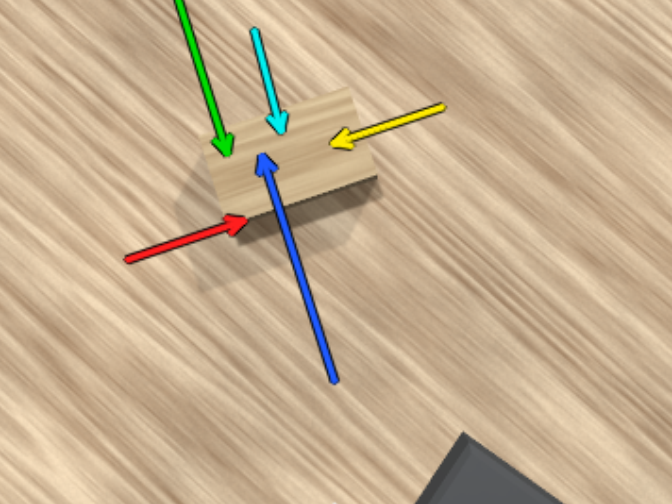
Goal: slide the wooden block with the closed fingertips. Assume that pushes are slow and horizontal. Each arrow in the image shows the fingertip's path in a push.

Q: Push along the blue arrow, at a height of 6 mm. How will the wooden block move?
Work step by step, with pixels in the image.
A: The push goes from (334, 380) to (262, 156).
In the image, it goes mostly up.
The center of mass is at (290, 157).
The push's line passes left of the center of mass.
Pushing up, left of the center of mass, turns it clockwise.
Answer: It slides, and turns clockwise by about 30° (seen from above).
